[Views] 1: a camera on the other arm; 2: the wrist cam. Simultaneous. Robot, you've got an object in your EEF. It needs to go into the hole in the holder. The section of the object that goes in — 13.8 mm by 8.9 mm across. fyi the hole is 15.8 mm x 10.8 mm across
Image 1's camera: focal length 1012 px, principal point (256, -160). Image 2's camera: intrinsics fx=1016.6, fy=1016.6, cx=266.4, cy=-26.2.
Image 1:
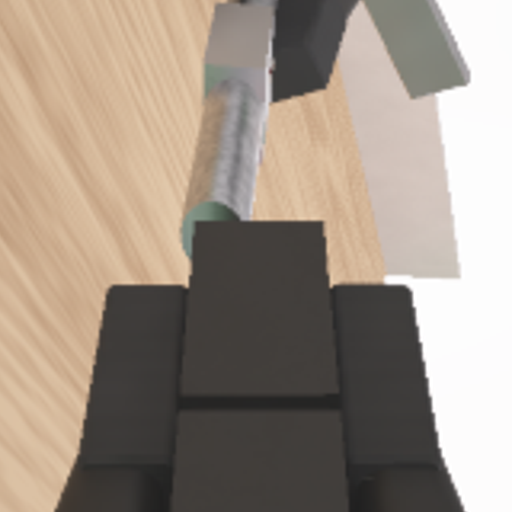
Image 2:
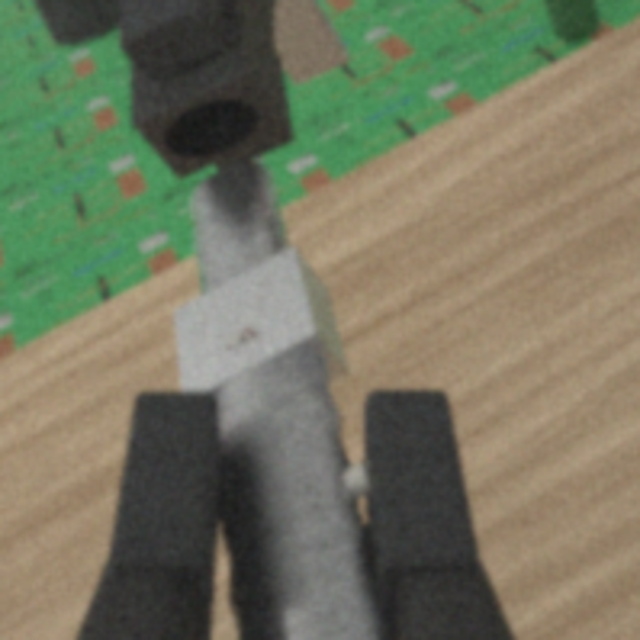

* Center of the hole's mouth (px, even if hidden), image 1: (259, 284)
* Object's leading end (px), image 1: (213, 238)
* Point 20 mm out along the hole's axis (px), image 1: (258, 171)
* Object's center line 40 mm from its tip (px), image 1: (245, 38)
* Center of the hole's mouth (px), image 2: (211, 129)
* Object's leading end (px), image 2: (231, 188)
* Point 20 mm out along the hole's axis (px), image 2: (219, 230)
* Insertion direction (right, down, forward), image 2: [-0.10, -0.58, 0.81]
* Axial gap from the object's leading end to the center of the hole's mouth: 0.0077 m
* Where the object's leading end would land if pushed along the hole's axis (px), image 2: (227, 152)
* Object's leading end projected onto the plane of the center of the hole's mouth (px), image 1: (211, 285)
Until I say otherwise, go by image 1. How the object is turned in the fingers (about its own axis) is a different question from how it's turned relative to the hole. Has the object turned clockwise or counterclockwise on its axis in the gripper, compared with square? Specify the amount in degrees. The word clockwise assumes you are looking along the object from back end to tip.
Counterclockwise, 29°
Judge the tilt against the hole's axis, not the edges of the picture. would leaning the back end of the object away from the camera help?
yes
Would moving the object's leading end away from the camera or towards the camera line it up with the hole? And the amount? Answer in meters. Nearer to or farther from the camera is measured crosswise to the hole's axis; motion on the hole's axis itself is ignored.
Towards, 0.0004 m
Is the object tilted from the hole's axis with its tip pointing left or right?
Left
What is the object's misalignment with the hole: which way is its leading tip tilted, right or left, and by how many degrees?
Left, 5 degrees
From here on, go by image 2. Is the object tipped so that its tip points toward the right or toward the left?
Its tip points toward the left.
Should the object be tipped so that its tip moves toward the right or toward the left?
Its tip should move toward the right.
